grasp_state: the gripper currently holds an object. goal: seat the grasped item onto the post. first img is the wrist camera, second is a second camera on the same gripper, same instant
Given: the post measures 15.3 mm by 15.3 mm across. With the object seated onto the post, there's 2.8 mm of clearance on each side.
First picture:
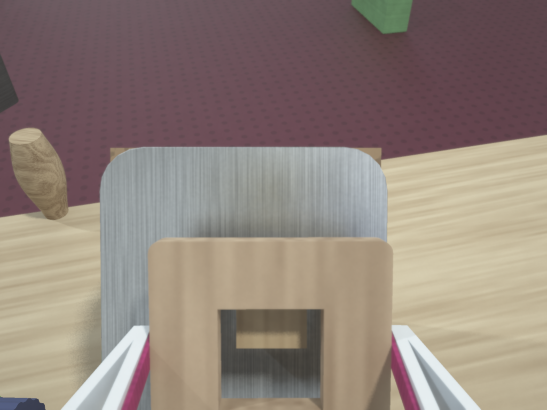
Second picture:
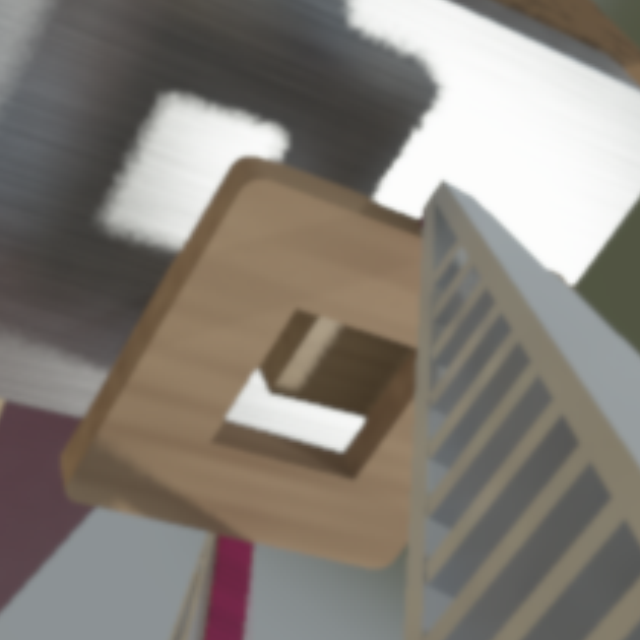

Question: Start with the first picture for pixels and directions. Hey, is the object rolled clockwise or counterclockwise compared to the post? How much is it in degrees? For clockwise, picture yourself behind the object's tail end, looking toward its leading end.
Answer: 0°
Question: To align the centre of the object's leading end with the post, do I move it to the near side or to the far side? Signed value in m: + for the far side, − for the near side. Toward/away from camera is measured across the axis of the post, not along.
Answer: -0.007
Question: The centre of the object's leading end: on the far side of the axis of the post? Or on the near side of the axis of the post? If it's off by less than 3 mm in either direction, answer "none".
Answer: Far side
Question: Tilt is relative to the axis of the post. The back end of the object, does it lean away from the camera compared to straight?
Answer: Yes
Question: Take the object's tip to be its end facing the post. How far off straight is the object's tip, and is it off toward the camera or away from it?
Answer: 3°, toward the camera
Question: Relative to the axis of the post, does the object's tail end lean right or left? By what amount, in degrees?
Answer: 0°
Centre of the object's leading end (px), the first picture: (270, 349)
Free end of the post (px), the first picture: (271, 313)
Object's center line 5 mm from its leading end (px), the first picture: (270, 359)
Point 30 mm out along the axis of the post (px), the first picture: (271, 362)
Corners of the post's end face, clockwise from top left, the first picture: (236, 278), (306, 278), (306, 348), (236, 348)
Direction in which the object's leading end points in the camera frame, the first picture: [-0.01, -0.08, 1.00]
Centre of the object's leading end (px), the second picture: (315, 370)
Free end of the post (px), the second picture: (348, 363)
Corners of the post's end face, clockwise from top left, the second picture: (329, 301), (427, 331), (366, 419), (268, 394)
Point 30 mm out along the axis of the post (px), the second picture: (434, 534)
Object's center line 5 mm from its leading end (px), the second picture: (325, 396)
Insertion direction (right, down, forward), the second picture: [-0.30, -0.63, 0.71]
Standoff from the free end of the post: 0.004 m
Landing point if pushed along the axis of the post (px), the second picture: (305, 349)
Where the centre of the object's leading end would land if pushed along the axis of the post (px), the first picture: (270, 343)
